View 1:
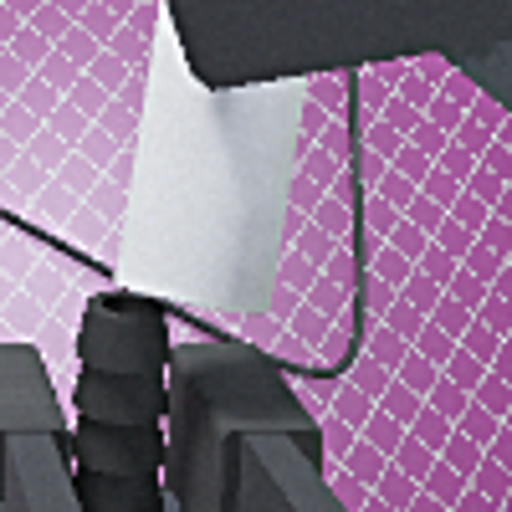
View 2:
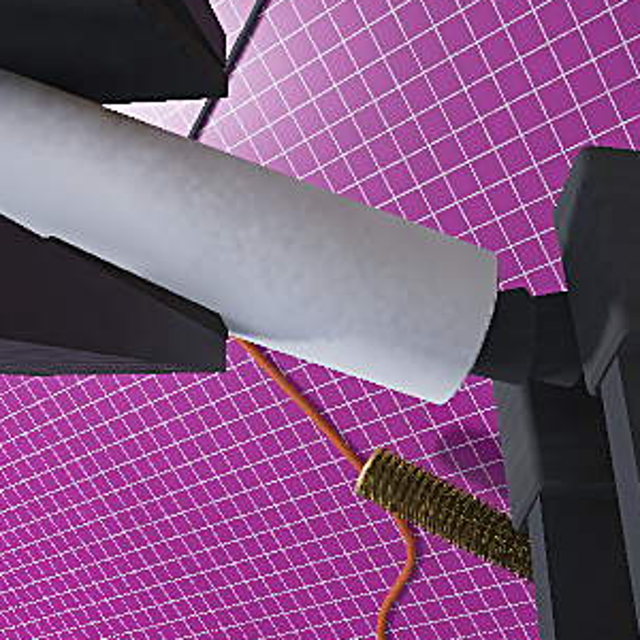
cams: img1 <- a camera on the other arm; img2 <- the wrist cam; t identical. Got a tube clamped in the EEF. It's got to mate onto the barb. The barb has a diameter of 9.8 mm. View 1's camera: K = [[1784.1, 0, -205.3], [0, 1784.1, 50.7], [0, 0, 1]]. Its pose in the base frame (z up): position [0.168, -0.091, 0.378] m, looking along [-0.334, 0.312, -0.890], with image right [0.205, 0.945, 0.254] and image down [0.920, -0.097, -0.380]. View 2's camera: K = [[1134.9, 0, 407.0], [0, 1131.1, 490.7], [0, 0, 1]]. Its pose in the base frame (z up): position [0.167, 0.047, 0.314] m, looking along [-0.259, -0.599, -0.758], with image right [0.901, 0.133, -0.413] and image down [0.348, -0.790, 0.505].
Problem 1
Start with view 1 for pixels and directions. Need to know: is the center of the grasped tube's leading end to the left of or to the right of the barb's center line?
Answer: Right
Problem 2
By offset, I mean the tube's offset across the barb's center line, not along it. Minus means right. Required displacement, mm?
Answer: 6 mm
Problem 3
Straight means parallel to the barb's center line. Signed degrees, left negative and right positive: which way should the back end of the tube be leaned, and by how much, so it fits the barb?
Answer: -6°
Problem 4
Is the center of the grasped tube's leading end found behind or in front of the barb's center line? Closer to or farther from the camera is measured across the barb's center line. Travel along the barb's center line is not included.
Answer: In front
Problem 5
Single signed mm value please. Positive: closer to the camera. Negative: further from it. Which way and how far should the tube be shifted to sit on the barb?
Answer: -3
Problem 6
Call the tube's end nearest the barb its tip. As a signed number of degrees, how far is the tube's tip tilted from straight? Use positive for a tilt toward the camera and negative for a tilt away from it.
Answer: +16°
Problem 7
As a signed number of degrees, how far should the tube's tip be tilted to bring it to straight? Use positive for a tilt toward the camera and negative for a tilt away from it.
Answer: -16°
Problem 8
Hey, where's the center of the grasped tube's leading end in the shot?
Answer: (190, 298)
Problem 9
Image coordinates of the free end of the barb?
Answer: (125, 304)
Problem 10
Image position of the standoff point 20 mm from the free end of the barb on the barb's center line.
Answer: (135, 111)
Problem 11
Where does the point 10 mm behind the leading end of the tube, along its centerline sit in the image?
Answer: (207, 196)
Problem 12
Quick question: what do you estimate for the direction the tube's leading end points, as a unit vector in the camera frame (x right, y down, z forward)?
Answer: [-0.16, 0.99, 0.00]
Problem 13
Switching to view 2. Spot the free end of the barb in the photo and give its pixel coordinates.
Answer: (469, 334)
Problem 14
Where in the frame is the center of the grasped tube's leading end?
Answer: (466, 329)
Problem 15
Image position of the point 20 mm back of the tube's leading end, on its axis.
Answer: (258, 255)
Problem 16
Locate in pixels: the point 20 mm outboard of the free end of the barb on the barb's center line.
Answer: (266, 327)
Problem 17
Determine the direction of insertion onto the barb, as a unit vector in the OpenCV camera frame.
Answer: [0.97, 0.00, 0.25]
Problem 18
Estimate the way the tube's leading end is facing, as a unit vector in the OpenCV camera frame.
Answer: [0.93, 0.29, 0.24]
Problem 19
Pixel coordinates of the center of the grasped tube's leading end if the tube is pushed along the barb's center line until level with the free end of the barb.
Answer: (491, 330)
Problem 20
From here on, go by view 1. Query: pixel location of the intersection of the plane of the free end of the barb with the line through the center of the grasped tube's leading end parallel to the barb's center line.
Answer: (189, 321)
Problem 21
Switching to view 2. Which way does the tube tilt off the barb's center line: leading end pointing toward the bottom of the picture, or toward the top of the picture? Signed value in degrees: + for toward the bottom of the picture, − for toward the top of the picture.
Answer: 17
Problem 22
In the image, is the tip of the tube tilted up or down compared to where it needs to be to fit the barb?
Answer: down
